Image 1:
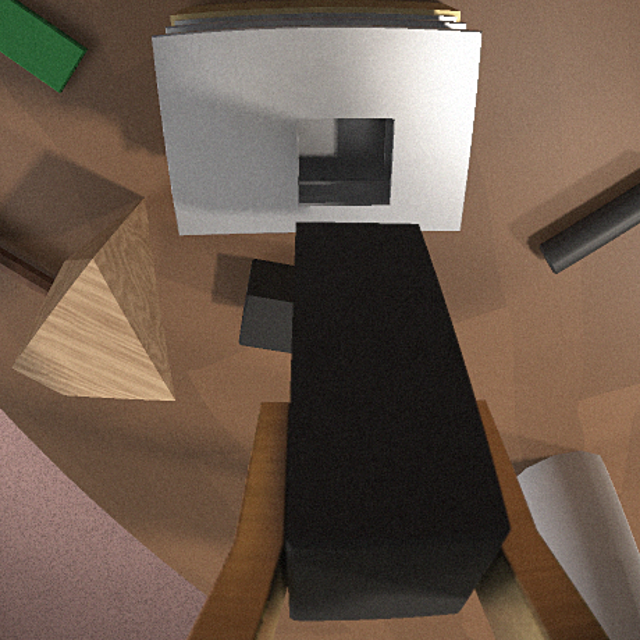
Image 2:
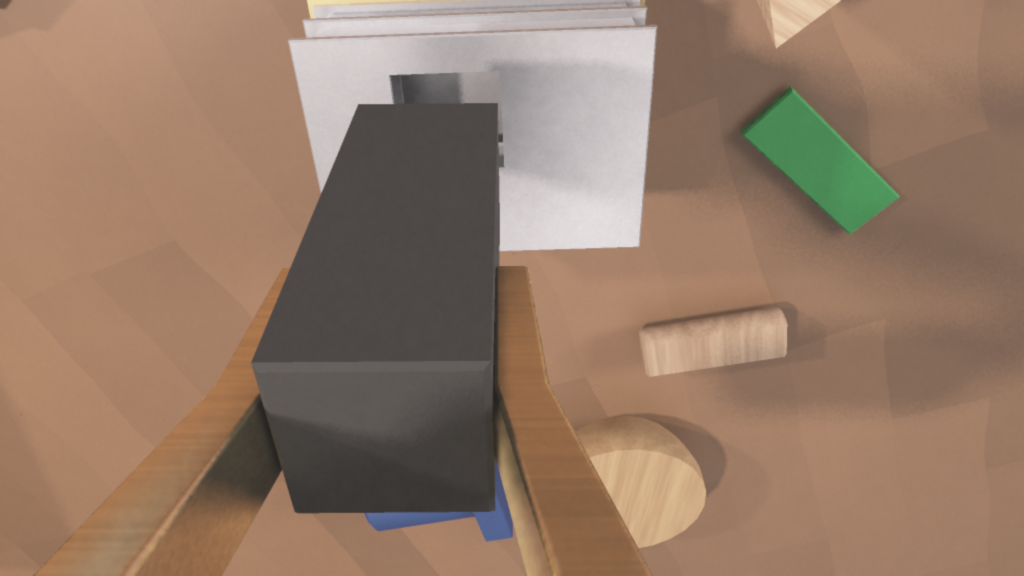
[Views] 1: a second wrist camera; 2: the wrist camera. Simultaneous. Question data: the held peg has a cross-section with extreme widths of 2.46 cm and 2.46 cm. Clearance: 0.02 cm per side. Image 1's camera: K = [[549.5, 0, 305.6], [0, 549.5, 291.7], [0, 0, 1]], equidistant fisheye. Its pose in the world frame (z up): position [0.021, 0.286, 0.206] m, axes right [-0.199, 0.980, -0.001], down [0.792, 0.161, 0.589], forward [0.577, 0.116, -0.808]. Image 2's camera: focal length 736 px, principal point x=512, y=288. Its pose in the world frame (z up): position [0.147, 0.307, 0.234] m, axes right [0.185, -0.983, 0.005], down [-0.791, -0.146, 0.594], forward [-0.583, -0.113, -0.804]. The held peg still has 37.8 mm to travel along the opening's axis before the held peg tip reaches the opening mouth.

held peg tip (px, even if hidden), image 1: x=354, y=271
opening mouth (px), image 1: x=345, y=163
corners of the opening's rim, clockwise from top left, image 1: x=296, y=119, x=394, y=118, x=390, y=205, x=298, y=206
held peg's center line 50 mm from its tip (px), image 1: x=376, y=468
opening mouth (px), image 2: x=449, y=125
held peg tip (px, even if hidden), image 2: x=433, y=164
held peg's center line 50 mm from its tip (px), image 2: x=402, y=338
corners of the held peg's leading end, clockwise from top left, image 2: x=363, y=106, x=493, y=105, x=496, y=217, x=378, y=218
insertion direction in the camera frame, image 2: [0.00, -0.59, 0.80]
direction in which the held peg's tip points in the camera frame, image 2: [0.00, -0.59, 0.80]
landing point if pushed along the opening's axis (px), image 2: x=446, y=88
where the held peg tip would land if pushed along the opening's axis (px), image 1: x=343, y=193
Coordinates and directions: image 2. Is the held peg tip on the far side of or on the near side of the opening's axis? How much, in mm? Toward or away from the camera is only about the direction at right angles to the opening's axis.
near side, 8.7 mm
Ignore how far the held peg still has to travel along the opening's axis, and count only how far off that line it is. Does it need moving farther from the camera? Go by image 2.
Yes.
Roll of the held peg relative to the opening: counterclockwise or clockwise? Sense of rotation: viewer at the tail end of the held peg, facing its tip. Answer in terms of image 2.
clockwise
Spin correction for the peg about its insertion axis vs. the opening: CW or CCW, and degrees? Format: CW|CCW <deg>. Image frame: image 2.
CCW 2
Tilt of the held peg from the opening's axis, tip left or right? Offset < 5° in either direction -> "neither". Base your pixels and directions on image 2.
neither
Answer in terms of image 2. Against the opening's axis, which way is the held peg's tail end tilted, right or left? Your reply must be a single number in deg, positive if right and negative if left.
0
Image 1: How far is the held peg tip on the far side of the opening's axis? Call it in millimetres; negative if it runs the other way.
8.8
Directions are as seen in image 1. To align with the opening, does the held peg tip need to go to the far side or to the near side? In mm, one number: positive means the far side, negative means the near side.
-8.8
